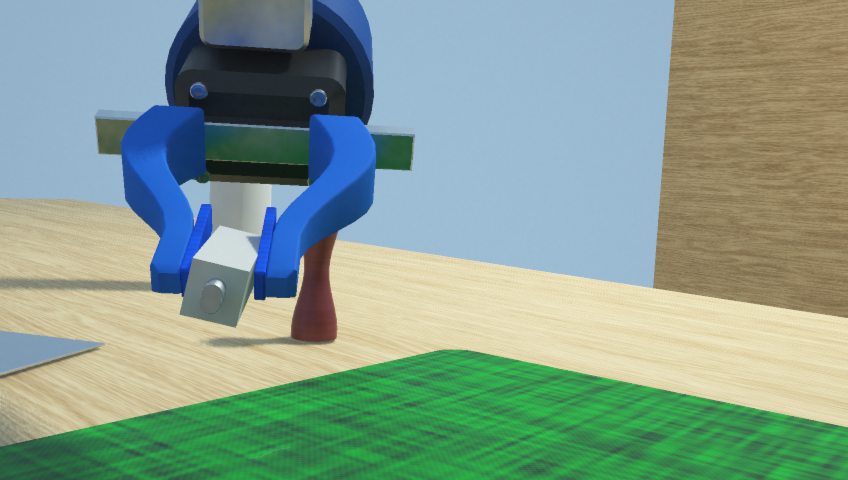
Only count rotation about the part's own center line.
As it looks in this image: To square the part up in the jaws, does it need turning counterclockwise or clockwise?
Counterclockwise
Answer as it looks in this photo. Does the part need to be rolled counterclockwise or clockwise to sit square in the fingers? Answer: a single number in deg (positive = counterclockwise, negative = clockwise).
12
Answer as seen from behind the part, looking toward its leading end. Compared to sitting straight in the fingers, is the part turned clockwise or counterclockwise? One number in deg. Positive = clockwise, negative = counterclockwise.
-12
